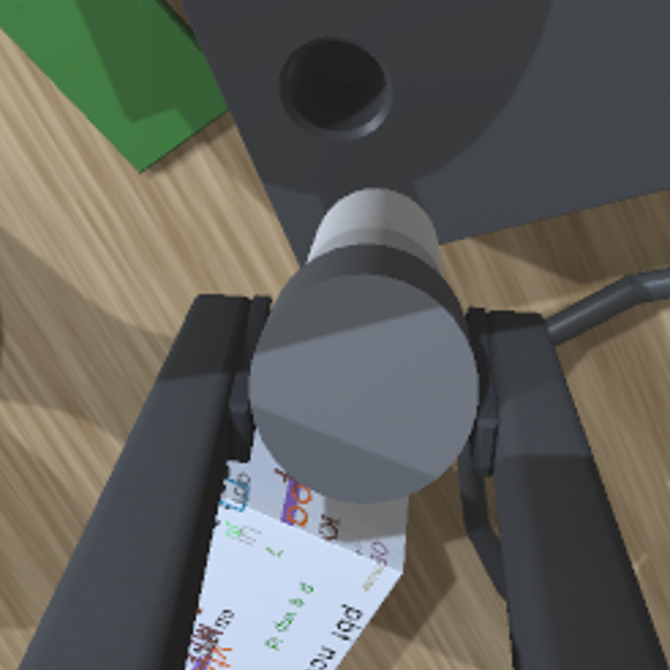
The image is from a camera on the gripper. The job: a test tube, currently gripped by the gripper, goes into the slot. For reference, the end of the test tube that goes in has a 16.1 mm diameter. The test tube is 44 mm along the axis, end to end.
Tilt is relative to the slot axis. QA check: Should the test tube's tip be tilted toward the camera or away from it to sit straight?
The tip should be tilted 21° toward the camera.
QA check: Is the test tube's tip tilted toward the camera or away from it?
The tip is tilted 21° away from the camera.
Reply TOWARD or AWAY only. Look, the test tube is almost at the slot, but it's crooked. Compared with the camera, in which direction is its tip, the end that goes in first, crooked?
AWAY
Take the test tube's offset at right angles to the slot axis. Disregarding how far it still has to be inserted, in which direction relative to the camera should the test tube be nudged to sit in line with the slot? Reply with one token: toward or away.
toward
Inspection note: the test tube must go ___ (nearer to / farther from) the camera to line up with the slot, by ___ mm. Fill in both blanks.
Nearer to, 3.5 mm
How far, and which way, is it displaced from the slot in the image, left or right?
10.9 mm right
